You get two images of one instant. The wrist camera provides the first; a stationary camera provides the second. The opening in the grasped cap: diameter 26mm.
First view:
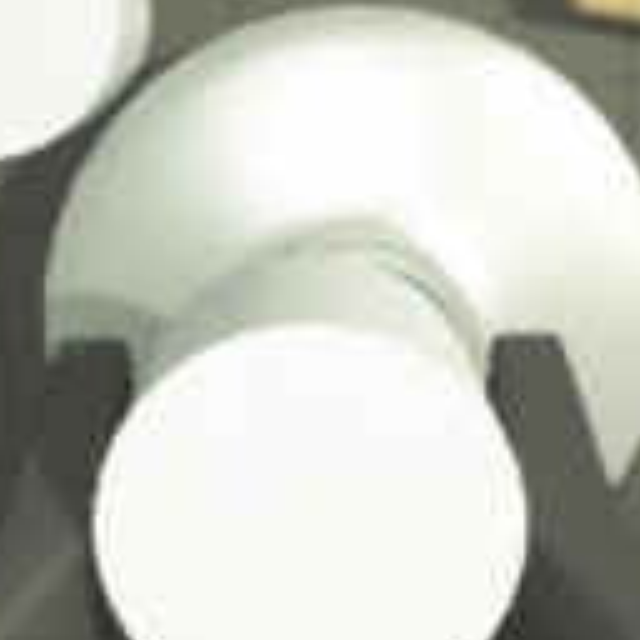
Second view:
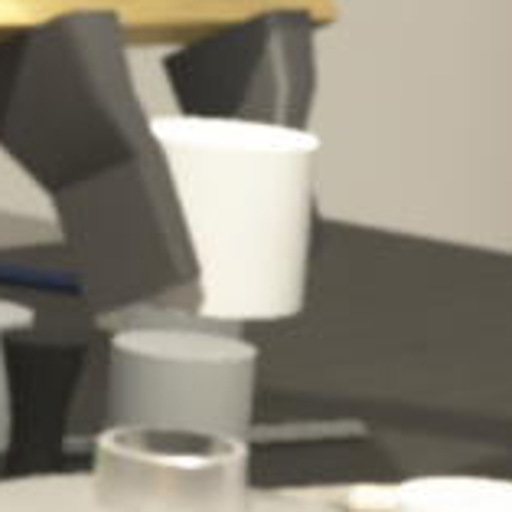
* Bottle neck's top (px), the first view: (364, 359)
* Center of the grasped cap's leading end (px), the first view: (309, 418)
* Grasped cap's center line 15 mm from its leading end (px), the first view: (309, 476)
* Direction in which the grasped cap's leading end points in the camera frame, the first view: [-0.01, -0.31, 0.95]
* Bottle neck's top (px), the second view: (173, 443)
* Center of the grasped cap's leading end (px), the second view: (211, 300)
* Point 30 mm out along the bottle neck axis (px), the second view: (190, 261)
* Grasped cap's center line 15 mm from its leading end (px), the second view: (219, 209)
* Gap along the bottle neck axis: 23 mm
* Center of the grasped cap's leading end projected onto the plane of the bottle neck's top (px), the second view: (198, 439)
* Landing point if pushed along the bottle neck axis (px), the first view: (311, 351)
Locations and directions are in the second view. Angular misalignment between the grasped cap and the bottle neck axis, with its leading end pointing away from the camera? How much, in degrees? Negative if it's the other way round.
1
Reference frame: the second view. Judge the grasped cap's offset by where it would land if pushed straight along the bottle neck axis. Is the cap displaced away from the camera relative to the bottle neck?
Yes
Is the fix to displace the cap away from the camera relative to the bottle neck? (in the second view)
No
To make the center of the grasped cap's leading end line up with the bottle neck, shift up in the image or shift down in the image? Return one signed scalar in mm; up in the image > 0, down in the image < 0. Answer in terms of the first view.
-1
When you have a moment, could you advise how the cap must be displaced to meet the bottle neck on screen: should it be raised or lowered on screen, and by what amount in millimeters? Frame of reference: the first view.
Lowered, 1 mm
